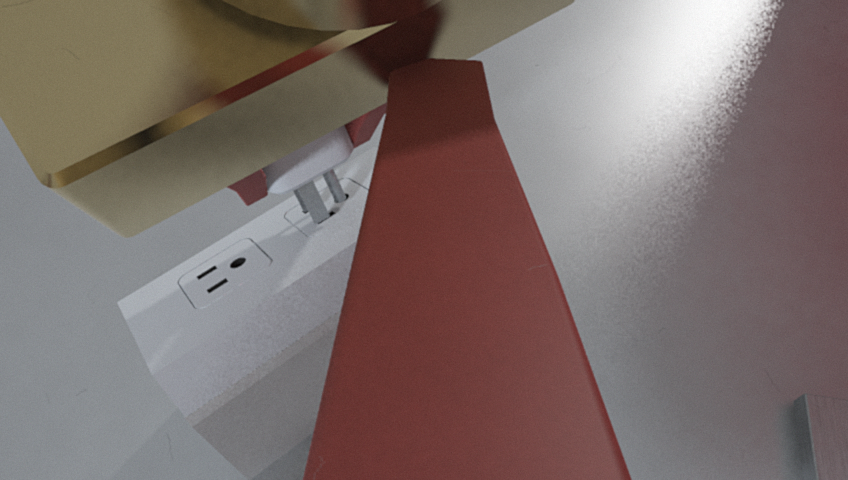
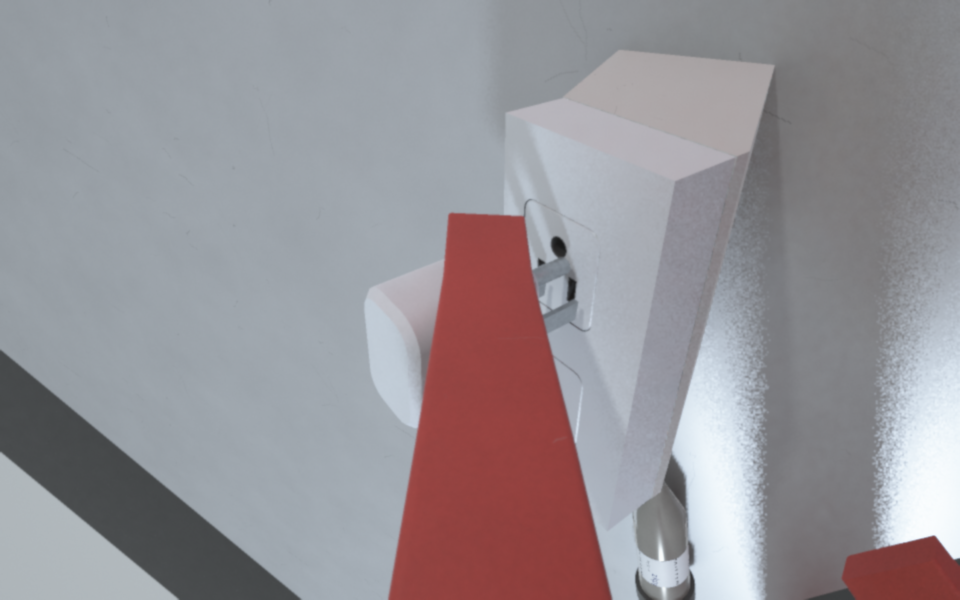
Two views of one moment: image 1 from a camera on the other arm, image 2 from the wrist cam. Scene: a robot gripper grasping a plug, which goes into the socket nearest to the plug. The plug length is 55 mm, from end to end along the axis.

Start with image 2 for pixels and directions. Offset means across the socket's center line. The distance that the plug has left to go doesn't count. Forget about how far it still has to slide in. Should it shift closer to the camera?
No
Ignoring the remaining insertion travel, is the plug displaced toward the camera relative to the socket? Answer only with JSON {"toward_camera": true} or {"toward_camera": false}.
{"toward_camera": true}
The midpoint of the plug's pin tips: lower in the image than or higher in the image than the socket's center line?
Lower
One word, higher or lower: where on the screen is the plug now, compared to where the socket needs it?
lower
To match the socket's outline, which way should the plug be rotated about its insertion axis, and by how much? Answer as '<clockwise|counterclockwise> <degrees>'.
counterclockwise 5
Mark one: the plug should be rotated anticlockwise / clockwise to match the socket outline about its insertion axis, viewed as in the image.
anticlockwise
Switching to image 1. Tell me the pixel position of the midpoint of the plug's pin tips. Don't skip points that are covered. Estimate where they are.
(328, 207)
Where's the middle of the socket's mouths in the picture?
(329, 205)
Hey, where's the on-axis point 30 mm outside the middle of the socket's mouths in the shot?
(299, 141)
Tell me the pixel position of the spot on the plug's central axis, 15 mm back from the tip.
(312, 175)
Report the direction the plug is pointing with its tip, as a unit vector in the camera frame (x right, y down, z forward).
[0.30, 0.77, 0.56]
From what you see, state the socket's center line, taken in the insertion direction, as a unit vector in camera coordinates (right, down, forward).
[0.29, 0.77, 0.56]
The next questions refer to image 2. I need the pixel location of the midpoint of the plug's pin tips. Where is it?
(562, 282)
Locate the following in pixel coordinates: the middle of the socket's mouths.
(557, 265)
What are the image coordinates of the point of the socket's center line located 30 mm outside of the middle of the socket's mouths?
(470, 303)
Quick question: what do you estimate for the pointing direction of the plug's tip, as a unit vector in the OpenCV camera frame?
[0.80, -0.36, 0.49]
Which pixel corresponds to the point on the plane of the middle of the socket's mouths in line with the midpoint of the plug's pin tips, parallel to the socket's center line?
(568, 279)
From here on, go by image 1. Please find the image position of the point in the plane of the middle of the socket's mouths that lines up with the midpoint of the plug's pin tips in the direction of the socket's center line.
(330, 212)
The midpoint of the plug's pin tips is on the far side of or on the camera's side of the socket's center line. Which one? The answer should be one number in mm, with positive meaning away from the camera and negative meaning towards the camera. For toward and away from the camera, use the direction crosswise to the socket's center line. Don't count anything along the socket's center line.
-5.1
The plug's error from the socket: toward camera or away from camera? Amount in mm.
Toward camera, 5.1 mm.
